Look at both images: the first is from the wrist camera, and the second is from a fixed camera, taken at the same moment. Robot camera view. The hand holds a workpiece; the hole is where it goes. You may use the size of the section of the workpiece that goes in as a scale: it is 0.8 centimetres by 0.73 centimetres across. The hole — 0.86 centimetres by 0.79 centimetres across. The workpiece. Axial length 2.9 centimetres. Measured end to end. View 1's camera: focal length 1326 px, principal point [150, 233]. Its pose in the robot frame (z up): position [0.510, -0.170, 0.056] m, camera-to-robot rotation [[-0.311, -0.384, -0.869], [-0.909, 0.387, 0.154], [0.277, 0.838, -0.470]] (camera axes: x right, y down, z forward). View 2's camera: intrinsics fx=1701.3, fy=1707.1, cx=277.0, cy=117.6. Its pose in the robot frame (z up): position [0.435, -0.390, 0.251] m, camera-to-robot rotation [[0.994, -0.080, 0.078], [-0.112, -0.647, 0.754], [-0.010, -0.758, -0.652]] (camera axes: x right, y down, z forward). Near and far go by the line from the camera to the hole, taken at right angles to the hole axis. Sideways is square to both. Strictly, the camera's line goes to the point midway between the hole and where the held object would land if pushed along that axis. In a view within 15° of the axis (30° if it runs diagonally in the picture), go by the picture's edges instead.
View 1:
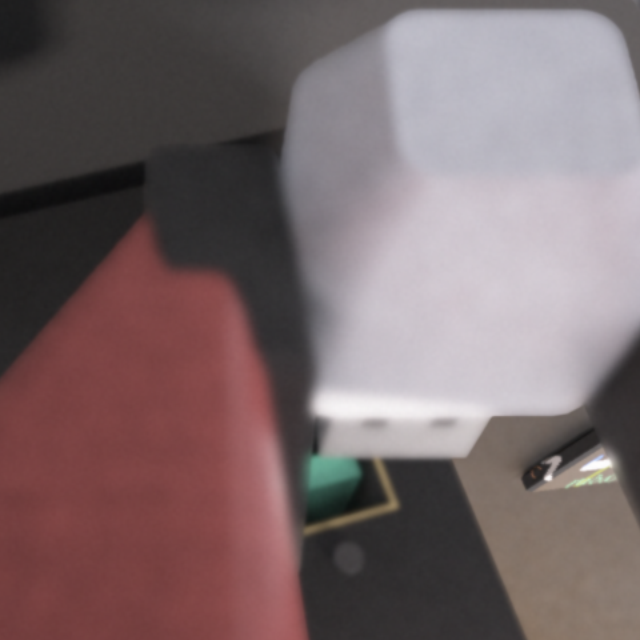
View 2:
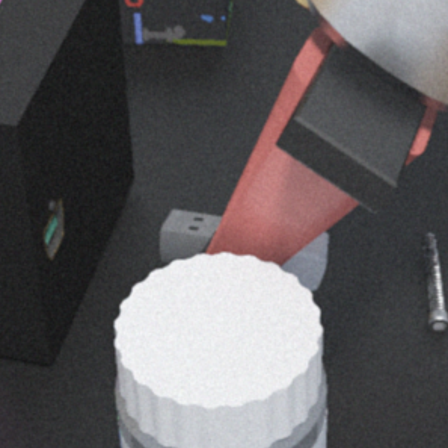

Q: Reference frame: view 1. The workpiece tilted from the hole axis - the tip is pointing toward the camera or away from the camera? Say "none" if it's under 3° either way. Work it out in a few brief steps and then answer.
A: If it were straight, the workpiece would be seen about 25° from end-on
It's seen about 25° from end-on
Its rear end leans 25 - 25 = 0°
So: none
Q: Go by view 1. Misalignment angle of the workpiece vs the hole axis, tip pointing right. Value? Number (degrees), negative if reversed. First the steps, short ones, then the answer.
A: Tip at [385, 396]
20 mm back along its center line: [460, 217]
If it were straight, that would be at [466, 216]
The difference has a component of 5.6 px left
At about 23.72 px/mm, that's 5.6 / 23.72 = 0.2 mm
Its rear end leans asin(0.2 / 20) = 1° that way, so its tip points right
So: 1
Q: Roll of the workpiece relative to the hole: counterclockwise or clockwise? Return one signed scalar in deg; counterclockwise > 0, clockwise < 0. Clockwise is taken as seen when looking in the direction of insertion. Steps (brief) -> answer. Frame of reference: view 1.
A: Across its tip, its midline runs from [314, 396] to [456, 396]
Matched to the hole, that would run from [318, 414] to [451, 378]
So it's rolled about 16° clockwise
So: -16
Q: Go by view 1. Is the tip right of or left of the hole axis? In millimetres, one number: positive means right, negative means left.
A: 2.3
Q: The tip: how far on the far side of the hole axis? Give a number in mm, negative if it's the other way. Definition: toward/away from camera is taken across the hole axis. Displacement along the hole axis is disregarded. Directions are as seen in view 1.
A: -2.8
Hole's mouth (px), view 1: [315, 468]
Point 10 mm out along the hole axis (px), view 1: [335, 416]
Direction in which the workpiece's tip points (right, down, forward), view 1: [-0.01, 0.49, 0.87]
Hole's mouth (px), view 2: [54, 232]
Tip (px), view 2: [165, 236]
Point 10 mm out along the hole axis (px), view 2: [105, 240]
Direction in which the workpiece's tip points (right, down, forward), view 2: [-0.97, -0.14, 0.17]
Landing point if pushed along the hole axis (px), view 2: [52, 218]
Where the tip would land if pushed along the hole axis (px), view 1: [332, 515]
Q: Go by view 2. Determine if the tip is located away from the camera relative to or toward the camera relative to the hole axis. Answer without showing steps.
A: Toward
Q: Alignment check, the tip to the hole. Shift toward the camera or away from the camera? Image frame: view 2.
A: Away
